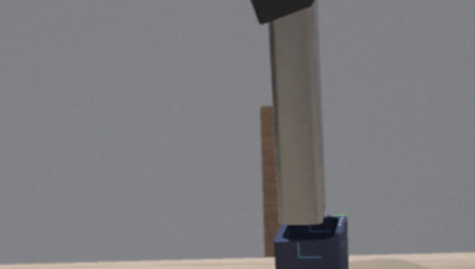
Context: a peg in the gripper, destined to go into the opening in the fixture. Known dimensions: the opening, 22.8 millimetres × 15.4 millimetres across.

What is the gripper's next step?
Turn the peg 3.2 degrees clockwise, as seen from its rear end. Shift the peg 2.3 mm to the right and 5.6 mm away from the viewer. Then push it straight in.

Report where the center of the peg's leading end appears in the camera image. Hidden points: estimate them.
[302, 214]

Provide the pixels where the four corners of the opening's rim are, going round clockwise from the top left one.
[291, 216], [340, 216], [332, 239], [280, 239]

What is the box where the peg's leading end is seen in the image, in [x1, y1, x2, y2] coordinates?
[278, 204, 326, 225]

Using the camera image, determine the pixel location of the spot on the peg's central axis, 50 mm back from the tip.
[294, 43]

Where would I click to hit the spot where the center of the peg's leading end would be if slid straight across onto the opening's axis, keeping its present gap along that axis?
[310, 208]

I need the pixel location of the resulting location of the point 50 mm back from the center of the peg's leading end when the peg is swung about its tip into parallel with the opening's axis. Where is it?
[294, 43]

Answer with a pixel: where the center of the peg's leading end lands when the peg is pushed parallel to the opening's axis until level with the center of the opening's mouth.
[303, 234]
